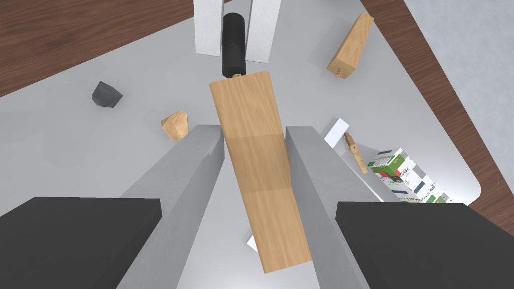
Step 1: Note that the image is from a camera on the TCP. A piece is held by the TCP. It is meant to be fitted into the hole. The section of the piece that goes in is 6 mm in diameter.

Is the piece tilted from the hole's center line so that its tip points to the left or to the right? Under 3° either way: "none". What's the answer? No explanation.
Left

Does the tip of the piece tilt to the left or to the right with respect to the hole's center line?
Left

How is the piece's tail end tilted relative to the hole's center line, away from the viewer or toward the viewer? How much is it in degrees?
Toward, 10.3°

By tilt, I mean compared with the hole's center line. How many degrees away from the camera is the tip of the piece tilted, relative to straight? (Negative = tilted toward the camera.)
10.3°

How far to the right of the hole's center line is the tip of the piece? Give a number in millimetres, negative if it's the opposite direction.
+1.6

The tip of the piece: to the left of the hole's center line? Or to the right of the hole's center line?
Right

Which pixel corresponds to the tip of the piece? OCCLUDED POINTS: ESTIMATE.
[236, 77]

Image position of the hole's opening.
[234, 73]

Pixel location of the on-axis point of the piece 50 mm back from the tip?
[258, 159]

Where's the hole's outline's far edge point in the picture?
[234, 76]

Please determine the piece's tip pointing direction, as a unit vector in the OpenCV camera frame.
[-0.24, -0.89, 0.38]

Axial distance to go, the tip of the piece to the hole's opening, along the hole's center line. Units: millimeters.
1.9 mm
